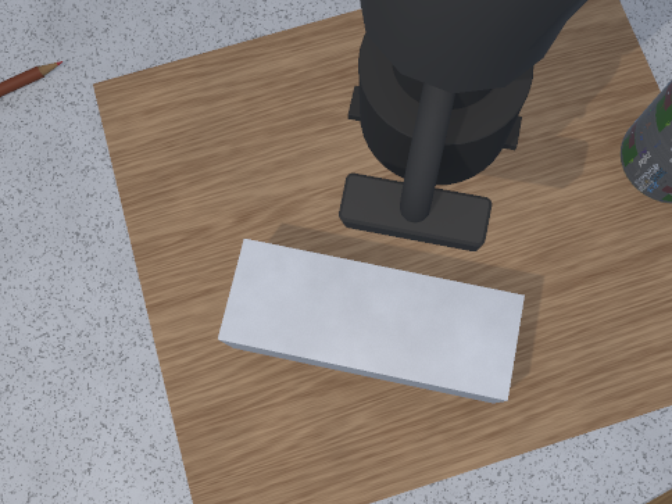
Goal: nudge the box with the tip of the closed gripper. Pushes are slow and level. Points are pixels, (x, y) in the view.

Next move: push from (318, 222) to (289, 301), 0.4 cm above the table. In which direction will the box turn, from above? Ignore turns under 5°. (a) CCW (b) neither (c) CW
a
